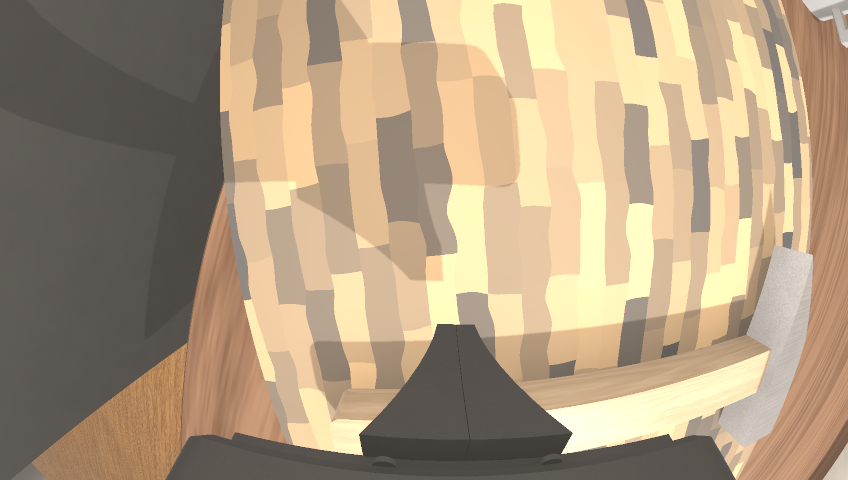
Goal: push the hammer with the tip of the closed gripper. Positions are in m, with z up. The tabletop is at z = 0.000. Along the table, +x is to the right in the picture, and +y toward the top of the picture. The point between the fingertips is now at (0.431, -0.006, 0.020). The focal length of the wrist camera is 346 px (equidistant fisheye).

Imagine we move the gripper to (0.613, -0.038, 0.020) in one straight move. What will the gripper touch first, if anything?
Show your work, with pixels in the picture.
Path of the gripper's tip: (454, 335) to (769, 354)
Height above the table: 0.020 m to 0.020 m
After 0.125 m, a finger hits the hammer at (719, 369).
Answer: The hammer

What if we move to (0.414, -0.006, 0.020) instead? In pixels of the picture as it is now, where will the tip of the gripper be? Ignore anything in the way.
(406, 335)

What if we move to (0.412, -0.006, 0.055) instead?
(389, 394)

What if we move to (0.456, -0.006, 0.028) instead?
(531, 344)

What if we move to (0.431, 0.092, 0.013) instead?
(455, 49)

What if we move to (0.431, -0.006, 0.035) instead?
(457, 356)

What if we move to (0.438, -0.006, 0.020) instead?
(475, 335)
